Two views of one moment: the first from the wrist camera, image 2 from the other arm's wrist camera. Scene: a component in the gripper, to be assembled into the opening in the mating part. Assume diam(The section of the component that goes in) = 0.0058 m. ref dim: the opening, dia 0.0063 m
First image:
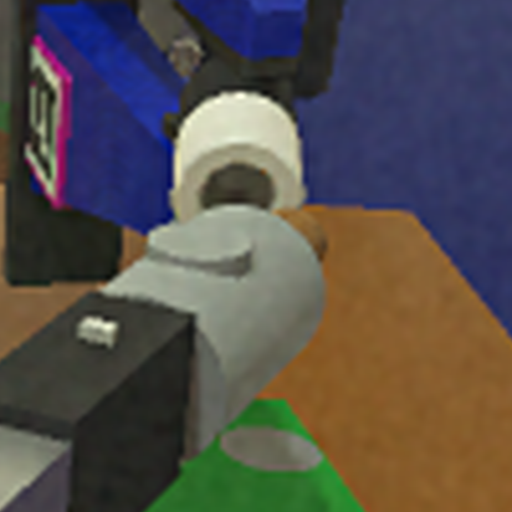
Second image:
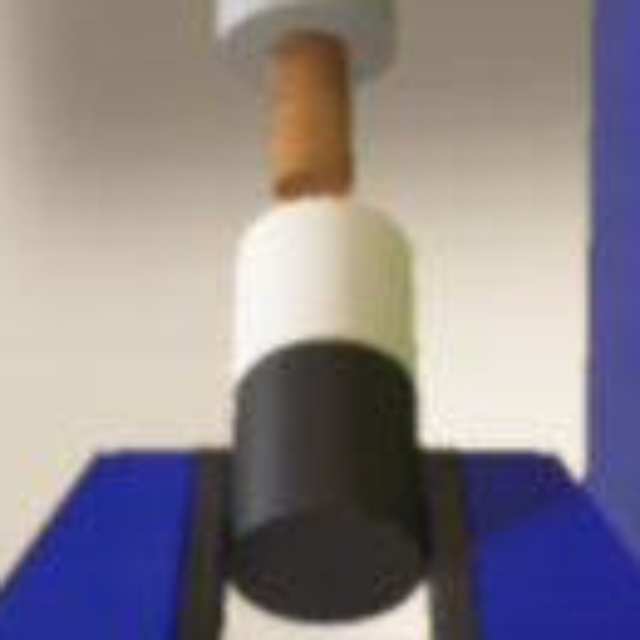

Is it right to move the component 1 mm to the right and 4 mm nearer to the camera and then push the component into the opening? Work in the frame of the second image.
No. Tilt the component's back end 21° further from the camera, pivoting on its tip. Then make that move, and push it straight in.
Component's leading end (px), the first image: [292, 241]
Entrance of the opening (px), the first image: [237, 200]
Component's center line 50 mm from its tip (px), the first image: [1, 505]
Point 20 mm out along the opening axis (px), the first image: [238, 297]
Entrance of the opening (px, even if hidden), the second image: [326, 257]
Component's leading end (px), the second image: [312, 189]
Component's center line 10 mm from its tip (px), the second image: [308, 62]
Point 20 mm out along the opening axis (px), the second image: [326, 58]
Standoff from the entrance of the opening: 11 mm
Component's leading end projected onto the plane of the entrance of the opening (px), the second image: [311, 302]
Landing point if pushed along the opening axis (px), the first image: [288, 192]
